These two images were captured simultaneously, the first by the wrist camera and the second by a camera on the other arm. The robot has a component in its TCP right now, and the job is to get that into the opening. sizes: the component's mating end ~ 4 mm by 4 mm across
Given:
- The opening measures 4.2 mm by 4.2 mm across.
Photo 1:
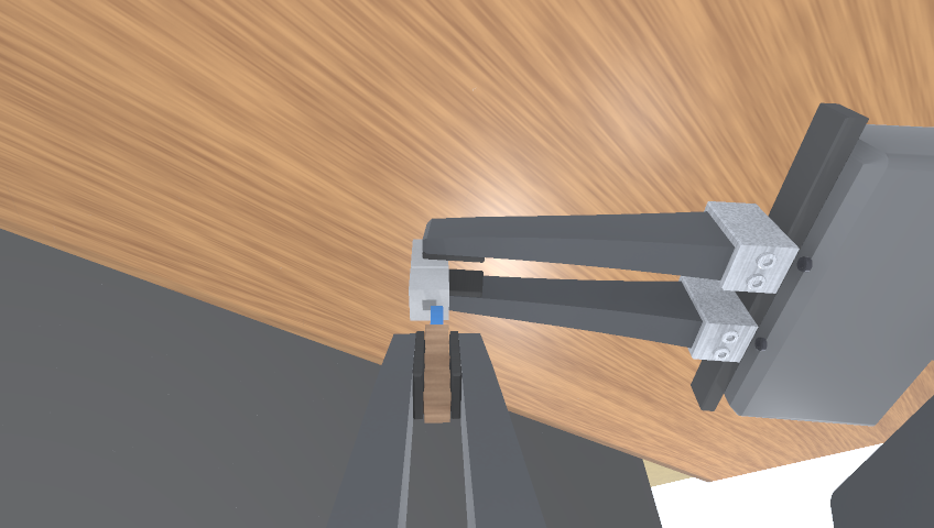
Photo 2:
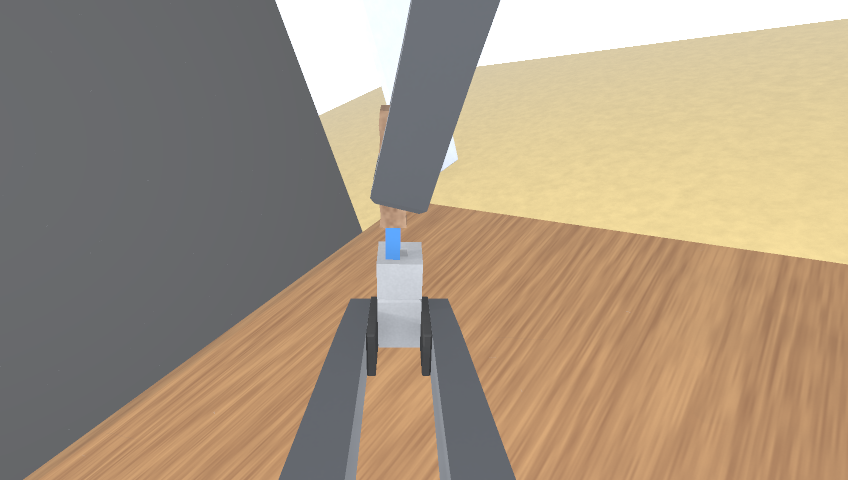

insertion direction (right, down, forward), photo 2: [-0.03, 0.88, 0.48]
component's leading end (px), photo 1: (436, 310)
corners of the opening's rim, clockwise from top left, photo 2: (392, 248), (407, 248), (407, 256), (392, 256)
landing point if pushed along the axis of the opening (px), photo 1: (436, 310)
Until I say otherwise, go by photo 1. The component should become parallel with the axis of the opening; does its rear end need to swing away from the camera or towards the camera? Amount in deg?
0°
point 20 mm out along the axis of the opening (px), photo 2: (400, 186)
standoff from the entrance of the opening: 0.2 mm
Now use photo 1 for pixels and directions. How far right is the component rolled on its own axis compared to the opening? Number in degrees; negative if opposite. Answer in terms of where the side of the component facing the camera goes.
0
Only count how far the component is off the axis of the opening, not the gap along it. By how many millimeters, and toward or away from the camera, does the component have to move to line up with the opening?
1.9 mm toward the camera.
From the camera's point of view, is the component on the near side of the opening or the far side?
The far side.
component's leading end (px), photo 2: (393, 256)
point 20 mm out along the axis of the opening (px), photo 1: (428, 350)
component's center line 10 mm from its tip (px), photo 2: (393, 224)
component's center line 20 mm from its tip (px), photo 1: (437, 355)
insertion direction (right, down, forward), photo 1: [-0.04, -0.57, 0.82]
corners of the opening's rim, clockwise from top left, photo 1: (422, 300), (435, 300), (435, 310), (422, 310)
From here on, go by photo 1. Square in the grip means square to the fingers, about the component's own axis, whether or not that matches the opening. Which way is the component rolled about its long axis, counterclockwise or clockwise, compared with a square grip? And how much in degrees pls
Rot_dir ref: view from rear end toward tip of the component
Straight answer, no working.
0°
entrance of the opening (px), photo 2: (399, 252)
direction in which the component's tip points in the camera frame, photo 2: [-0.04, 0.88, 0.48]
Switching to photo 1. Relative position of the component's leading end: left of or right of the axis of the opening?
right
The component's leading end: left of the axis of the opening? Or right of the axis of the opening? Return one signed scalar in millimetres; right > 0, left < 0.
2.4
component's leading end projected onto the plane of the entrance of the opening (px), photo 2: (393, 256)
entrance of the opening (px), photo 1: (429, 305)
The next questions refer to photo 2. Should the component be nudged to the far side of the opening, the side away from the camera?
Yes
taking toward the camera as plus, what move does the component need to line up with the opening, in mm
-2.4 mm
